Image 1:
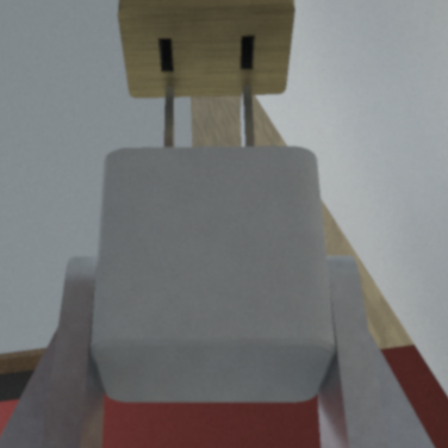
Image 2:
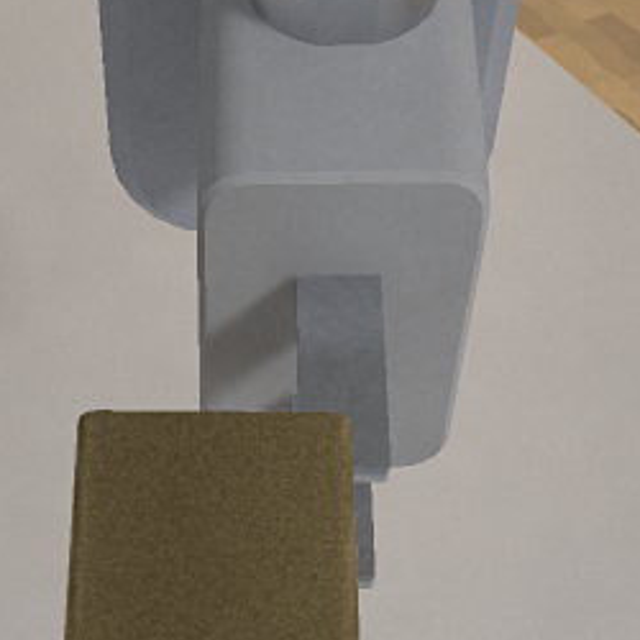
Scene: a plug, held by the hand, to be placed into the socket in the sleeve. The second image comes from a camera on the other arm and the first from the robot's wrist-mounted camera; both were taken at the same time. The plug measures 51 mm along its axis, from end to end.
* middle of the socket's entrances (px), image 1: [206, 54]
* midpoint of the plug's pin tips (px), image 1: [208, 98]
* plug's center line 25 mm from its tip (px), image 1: [209, 221]
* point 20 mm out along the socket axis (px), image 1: [207, 154]
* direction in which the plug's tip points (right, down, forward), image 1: [0.01, -0.89, 0.45]
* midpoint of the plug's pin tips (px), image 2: [339, 534]
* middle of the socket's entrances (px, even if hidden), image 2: [211, 533]
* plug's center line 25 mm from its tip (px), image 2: [331, 284]
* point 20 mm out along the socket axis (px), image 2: [214, 330]
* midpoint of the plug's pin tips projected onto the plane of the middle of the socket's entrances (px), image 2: [339, 536]
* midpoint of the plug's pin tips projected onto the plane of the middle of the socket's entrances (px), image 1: [208, 97]

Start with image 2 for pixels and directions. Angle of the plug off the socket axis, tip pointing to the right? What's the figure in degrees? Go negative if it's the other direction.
0

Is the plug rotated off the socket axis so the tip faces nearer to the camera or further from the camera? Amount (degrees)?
0 deg

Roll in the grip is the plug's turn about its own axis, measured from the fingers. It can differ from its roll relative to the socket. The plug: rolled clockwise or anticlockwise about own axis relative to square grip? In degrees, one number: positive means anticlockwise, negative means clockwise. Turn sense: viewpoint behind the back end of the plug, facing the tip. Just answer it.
0

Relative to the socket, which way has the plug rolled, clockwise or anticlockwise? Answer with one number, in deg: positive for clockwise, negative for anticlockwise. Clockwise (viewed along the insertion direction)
+1
